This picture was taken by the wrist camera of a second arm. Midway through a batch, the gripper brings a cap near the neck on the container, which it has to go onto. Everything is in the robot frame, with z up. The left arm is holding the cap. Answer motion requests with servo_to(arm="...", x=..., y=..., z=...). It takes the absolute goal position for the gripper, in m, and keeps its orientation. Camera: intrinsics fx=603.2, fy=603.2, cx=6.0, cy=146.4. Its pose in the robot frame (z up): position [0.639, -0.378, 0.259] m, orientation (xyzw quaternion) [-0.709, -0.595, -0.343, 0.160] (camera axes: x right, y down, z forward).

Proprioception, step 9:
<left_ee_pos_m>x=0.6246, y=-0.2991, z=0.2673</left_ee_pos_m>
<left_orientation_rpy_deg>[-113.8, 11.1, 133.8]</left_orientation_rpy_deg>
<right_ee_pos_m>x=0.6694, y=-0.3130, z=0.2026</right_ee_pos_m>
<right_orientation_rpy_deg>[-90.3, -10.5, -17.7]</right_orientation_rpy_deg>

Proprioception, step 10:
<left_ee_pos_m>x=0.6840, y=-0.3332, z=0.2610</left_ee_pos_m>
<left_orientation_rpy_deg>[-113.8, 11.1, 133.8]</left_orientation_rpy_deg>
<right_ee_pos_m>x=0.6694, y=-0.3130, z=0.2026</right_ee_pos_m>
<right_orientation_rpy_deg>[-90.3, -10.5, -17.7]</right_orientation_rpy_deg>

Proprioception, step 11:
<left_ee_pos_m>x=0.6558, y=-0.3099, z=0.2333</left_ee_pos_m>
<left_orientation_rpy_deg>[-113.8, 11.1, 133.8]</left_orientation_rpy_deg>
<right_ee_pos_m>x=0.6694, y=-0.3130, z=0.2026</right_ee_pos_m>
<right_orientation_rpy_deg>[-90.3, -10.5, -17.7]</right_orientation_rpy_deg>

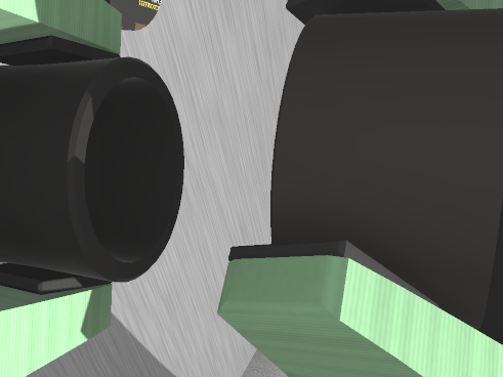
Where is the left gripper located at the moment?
x=0.6558, y=-0.3099, z=0.2333

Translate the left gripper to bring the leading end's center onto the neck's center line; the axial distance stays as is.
servo_to(arm="left", x=0.6551, y=-0.3226, z=0.2348)

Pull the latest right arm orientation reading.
[-90.3, -10.5, -17.7]

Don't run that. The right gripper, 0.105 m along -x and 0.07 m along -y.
servo_to(arm="right", x=0.5644, y=-0.3830, z=0.2026)
